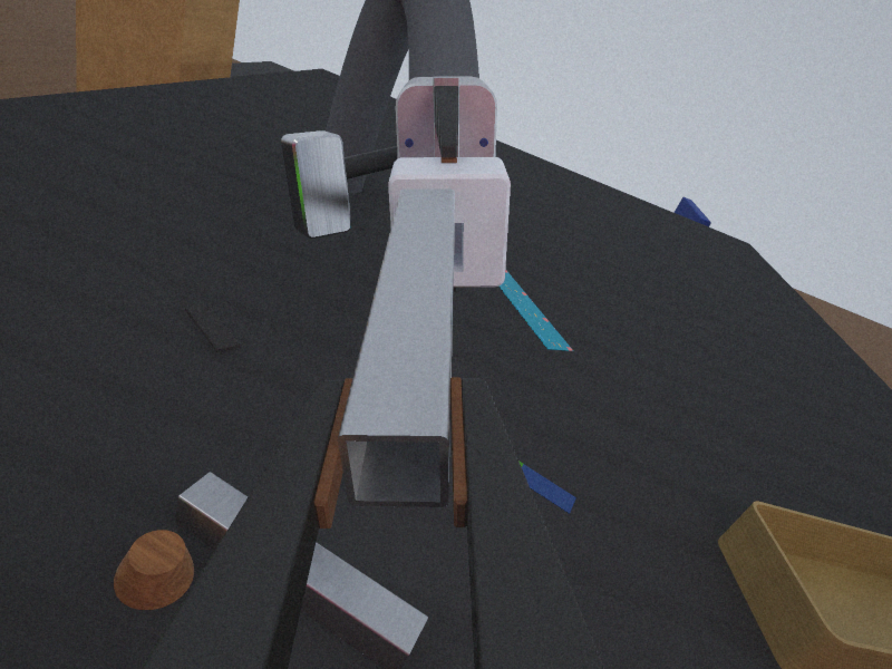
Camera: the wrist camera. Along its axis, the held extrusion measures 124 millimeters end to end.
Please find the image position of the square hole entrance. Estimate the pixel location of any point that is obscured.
(437, 248)
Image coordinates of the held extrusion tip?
(428, 214)
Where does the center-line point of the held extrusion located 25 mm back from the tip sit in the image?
(424, 243)
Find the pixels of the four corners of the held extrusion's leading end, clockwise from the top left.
(400, 188), (454, 189), (454, 239), (402, 239)
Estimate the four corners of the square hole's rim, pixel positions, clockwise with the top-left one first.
(409, 223), (463, 223), (463, 272), (411, 272)
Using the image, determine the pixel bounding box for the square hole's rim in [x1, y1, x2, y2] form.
[409, 223, 463, 272]
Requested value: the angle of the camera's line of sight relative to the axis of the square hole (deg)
23.4°
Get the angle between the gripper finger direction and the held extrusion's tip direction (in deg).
4.6°
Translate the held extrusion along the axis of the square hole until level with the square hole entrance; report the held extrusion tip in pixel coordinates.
(428, 202)
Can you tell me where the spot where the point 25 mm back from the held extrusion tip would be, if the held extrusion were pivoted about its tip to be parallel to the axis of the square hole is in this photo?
(426, 240)
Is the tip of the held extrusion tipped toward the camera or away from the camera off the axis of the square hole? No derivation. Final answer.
Toward
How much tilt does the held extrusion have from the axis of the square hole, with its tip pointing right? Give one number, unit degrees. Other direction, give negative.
1.7
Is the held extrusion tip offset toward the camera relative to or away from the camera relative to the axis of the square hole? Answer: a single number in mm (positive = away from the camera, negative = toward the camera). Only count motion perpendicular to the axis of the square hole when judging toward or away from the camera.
-19.4
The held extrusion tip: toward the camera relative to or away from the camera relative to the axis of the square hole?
Toward
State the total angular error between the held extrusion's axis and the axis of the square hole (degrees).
3.3°
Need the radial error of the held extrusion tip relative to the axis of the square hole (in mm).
19.7 mm
